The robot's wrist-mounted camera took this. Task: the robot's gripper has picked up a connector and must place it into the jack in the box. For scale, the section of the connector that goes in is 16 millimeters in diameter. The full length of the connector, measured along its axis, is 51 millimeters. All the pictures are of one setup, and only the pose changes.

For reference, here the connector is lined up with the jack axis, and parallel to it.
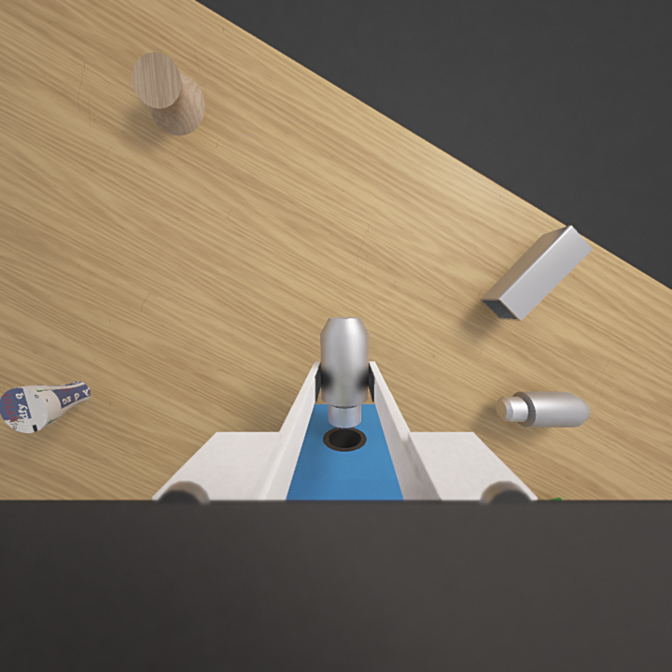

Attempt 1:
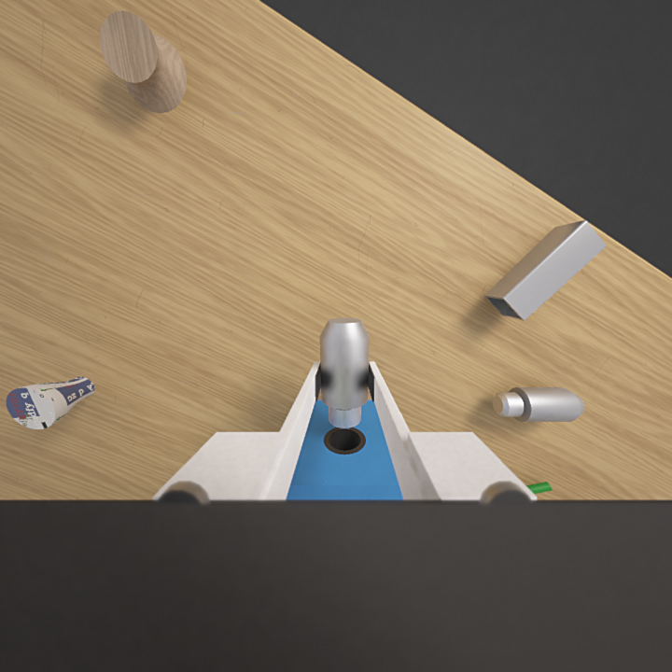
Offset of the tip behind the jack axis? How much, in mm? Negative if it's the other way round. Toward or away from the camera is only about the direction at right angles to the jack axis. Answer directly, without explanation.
0.0
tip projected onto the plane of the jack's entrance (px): (344, 439)

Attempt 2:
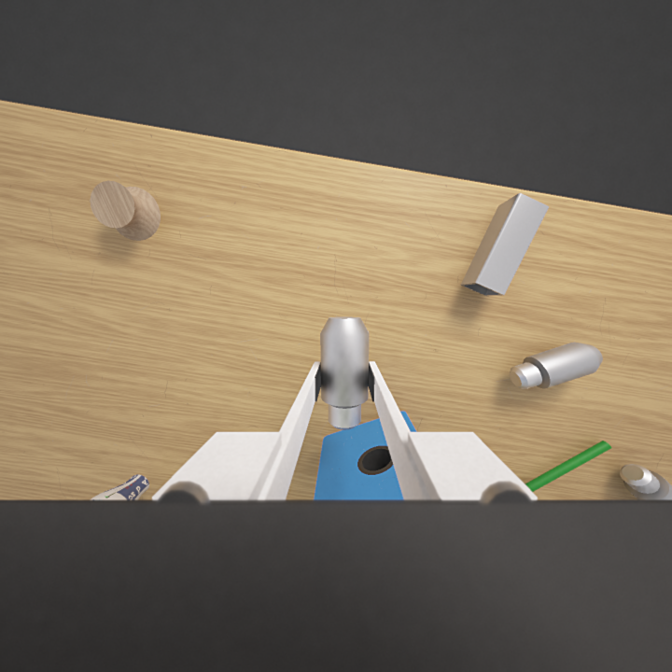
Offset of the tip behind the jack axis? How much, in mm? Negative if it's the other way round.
-5.6
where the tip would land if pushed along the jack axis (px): (363, 473)

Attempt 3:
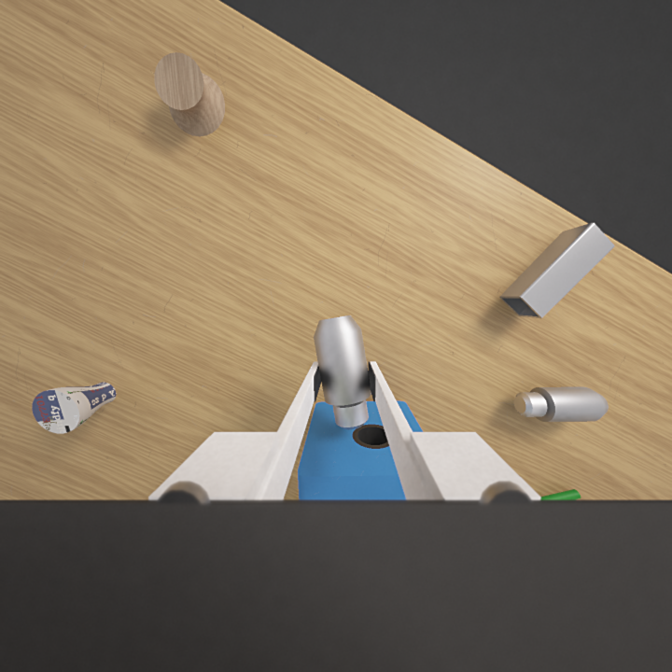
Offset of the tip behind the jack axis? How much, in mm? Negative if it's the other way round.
-5.1
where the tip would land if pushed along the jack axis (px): (353, 440)

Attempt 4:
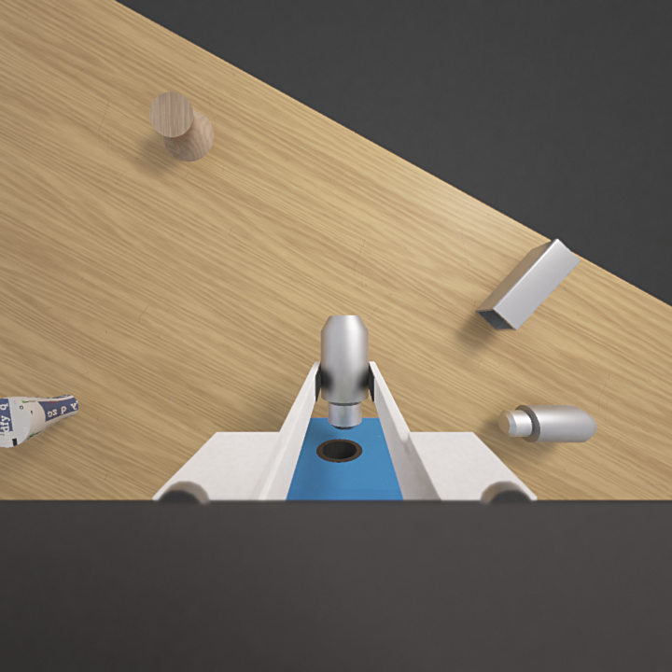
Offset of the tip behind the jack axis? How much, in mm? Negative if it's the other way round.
2.8
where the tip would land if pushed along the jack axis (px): (344, 446)
